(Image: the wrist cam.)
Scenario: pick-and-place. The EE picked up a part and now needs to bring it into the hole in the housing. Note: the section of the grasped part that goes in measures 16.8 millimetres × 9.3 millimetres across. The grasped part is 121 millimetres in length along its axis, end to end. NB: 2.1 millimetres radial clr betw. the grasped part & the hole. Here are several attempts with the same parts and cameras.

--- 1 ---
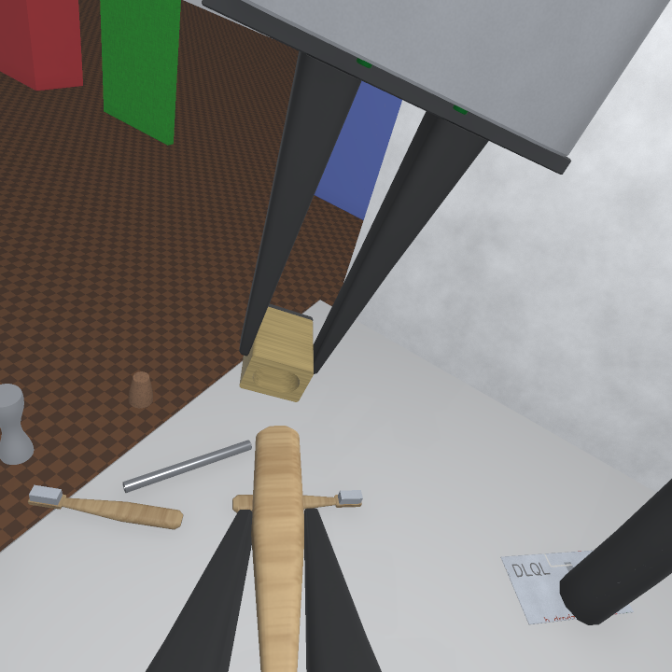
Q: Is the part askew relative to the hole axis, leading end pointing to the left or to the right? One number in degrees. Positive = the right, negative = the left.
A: -2

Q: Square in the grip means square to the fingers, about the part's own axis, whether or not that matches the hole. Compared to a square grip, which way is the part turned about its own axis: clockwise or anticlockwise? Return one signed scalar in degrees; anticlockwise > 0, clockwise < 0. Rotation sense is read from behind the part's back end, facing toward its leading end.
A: 0

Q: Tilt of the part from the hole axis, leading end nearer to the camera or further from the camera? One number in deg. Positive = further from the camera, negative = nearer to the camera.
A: 10

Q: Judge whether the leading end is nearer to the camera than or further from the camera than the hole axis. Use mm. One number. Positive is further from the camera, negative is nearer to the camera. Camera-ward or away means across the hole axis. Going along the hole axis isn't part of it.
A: -0.7
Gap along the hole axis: 28.7 mm

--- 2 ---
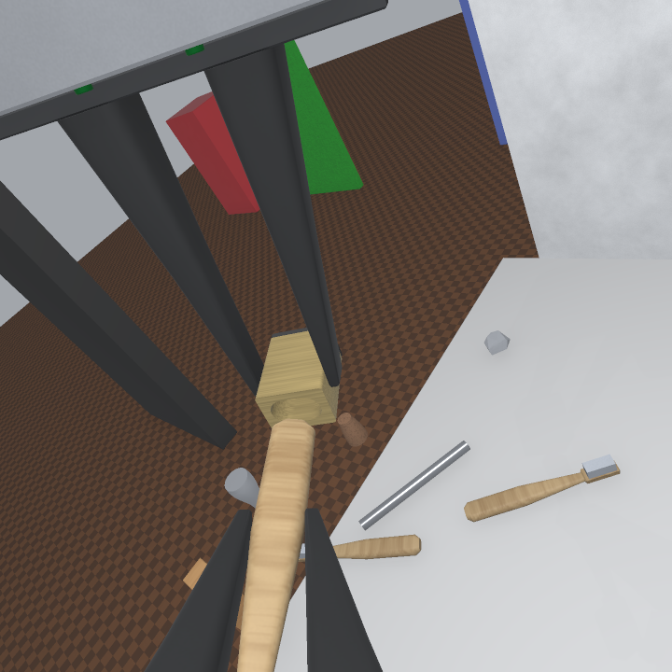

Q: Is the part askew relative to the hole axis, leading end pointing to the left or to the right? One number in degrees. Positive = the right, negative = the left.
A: -1

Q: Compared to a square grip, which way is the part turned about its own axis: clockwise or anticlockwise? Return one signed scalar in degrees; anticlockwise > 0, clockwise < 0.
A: 0

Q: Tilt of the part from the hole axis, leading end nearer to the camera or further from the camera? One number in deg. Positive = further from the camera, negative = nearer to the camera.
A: 6

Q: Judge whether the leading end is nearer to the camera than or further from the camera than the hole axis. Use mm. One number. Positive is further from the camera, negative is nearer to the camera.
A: 0.3
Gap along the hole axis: 6.7 mm

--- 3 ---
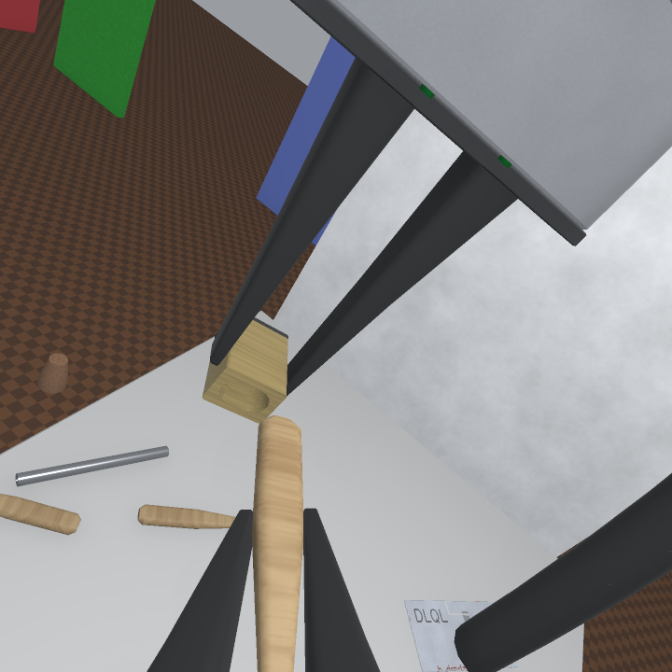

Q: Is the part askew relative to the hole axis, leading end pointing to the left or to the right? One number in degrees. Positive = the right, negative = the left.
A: -1

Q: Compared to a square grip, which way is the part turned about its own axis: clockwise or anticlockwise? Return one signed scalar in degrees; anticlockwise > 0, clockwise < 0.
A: -23

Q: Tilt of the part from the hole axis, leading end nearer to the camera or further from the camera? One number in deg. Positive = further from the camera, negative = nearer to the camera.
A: 2

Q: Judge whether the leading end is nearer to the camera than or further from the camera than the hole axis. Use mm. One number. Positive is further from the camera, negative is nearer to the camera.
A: 0.1
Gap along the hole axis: 11.7 mm

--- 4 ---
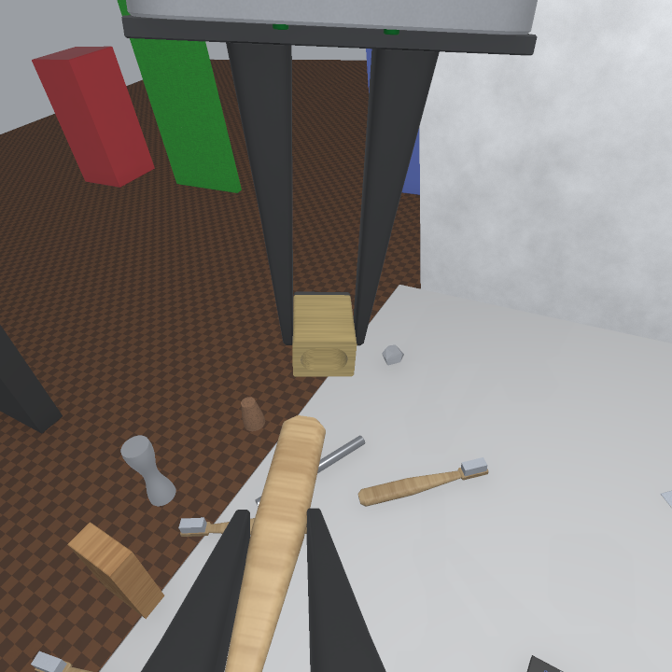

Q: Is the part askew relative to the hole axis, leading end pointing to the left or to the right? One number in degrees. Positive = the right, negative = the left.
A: 11

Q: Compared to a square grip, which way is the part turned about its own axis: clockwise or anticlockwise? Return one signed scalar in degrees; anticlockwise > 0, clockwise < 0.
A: 0

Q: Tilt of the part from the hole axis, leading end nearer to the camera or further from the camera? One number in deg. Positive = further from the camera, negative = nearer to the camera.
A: 1

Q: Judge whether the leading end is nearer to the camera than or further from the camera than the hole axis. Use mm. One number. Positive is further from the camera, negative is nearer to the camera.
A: -1.7
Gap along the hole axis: 37.1 mm

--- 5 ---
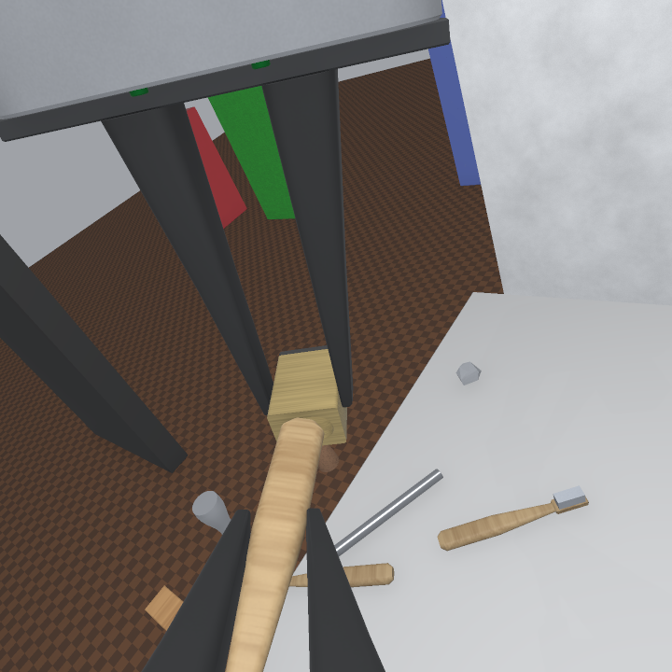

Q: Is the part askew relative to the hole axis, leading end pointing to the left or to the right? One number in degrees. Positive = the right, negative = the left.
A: 5

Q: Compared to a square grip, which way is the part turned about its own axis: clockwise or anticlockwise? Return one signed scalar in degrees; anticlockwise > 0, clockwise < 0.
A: 0

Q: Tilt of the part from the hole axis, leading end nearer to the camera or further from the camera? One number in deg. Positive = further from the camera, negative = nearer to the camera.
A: 1

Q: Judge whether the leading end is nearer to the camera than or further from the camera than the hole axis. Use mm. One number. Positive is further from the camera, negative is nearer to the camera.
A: -3.9
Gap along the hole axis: 0.6 mm
